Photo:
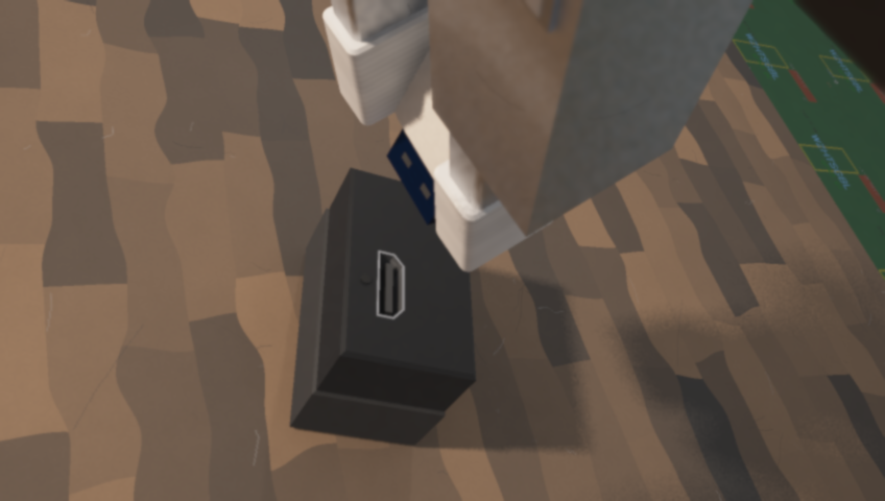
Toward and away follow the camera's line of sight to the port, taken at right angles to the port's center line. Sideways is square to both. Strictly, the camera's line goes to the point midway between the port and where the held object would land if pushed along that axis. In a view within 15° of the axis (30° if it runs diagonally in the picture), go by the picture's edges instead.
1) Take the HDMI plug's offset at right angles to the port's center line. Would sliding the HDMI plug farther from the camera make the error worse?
No
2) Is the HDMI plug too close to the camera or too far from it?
Too close
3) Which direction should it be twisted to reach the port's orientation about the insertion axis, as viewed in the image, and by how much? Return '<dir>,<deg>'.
clockwise,31.7
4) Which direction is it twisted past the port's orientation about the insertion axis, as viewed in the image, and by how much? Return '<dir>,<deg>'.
counterclockwise,31.7
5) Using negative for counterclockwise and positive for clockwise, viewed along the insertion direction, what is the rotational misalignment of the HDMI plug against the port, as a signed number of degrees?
-31.7°
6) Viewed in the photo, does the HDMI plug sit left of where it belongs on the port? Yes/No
Yes
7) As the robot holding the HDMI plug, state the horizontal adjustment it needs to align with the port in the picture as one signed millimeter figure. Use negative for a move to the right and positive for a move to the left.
-5.6 mm
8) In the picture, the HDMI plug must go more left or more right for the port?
More right
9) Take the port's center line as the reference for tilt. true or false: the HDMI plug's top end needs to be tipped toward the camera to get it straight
false
